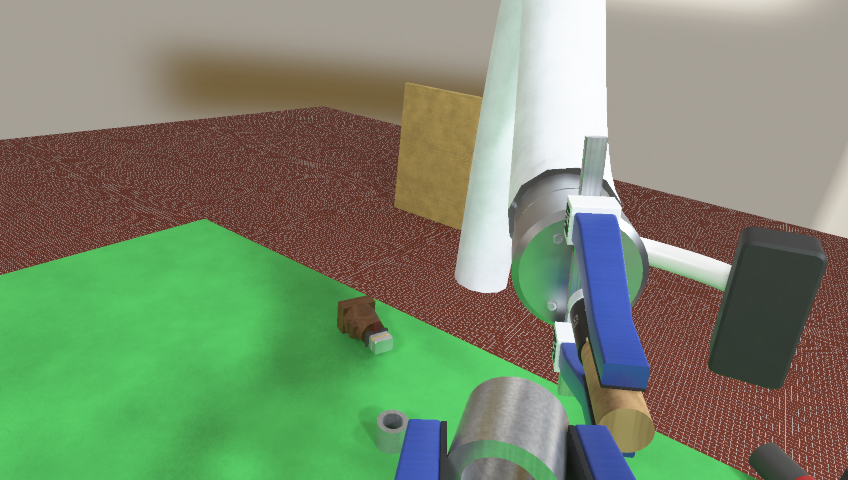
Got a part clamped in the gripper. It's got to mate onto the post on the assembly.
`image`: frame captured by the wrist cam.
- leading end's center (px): (516, 419)
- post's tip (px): (625, 430)
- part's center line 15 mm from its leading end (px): (505, 467)
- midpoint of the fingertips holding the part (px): (505, 445)
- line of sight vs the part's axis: 40.5°
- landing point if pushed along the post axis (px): (515, 367)
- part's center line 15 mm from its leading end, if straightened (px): (516, 468)

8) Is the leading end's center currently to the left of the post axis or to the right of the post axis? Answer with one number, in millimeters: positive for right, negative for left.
-26

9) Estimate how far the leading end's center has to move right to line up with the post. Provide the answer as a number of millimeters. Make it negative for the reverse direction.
26

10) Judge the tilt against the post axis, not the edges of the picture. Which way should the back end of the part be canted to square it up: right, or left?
It should be canted right.

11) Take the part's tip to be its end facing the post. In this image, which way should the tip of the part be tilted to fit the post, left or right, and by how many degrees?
Left, 8.4 degrees

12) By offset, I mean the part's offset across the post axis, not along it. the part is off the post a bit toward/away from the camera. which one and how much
toward, 23 mm
